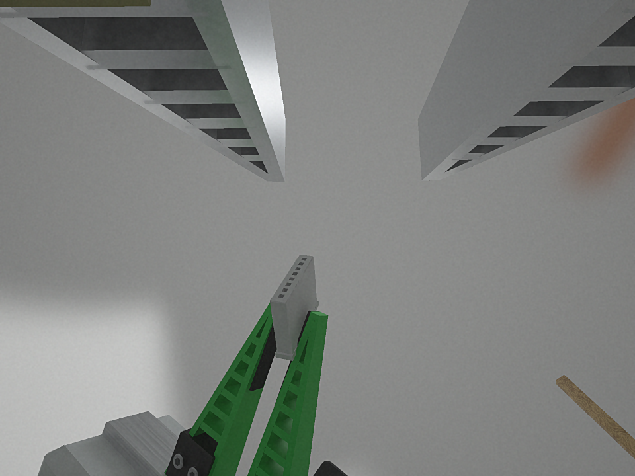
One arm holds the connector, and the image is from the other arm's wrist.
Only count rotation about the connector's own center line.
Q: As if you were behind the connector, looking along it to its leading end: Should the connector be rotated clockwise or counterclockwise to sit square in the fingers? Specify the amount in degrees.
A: 18° counterclockwise
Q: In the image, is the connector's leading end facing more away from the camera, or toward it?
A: Toward
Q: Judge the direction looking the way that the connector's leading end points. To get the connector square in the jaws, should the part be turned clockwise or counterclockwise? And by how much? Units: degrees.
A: 18° counterclockwise
